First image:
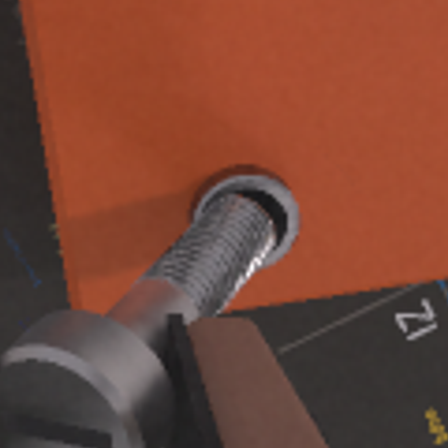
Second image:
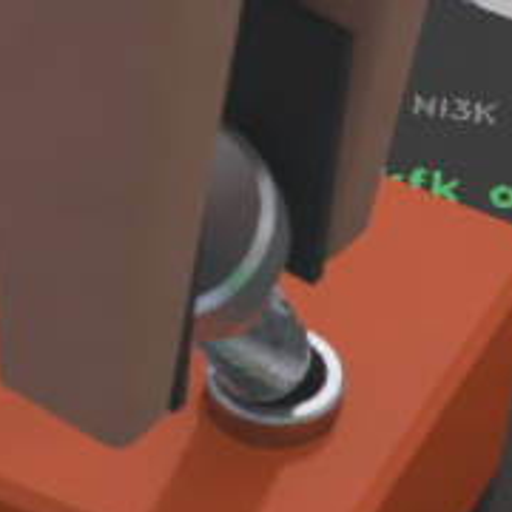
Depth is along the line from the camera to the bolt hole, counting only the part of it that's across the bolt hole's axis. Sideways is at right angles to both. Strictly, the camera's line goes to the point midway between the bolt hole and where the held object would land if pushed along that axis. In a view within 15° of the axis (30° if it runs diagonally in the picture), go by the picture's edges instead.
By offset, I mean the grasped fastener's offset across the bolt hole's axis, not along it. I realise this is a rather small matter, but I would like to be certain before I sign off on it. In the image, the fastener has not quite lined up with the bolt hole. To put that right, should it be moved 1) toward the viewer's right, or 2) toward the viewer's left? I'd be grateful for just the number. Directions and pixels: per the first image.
1
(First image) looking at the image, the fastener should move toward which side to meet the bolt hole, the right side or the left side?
the right side
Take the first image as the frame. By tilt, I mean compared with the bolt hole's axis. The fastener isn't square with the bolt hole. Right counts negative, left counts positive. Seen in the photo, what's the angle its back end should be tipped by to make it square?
-31°
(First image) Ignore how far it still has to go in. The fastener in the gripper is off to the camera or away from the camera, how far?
To the camera, 1.1 mm.
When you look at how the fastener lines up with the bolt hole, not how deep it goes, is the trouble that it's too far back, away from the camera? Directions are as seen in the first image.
No
